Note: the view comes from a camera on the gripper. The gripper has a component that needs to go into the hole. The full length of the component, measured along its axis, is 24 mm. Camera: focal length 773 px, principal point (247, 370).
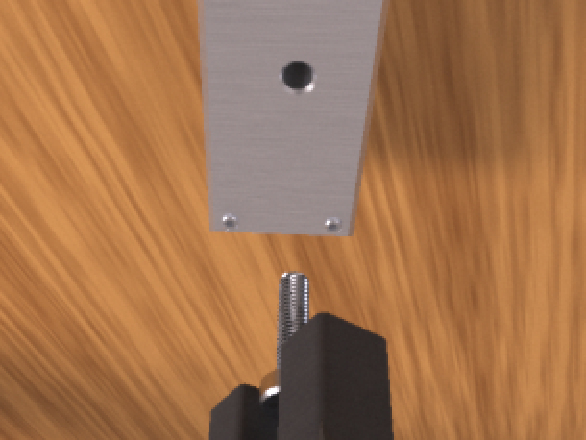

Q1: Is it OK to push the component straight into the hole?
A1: Yes. It's lined up and straight, so push it straight in.

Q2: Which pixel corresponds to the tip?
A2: (294, 280)

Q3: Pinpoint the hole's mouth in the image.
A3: (297, 78)

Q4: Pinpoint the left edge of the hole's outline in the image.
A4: (282, 78)

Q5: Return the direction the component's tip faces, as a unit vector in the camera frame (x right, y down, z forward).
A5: [0.05, -0.81, 0.58]

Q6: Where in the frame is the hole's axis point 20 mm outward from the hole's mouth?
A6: (296, 141)

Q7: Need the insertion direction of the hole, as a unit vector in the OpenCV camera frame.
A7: [0.05, -0.81, 0.58]

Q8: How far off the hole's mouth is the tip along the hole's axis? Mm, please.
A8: 55.3 mm

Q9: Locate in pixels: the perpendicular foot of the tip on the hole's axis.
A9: (294, 280)

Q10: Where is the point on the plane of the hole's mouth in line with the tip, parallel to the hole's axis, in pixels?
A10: (297, 78)

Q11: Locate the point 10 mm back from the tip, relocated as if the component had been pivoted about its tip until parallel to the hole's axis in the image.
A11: (293, 329)

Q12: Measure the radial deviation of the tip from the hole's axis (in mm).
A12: 0.0 mm
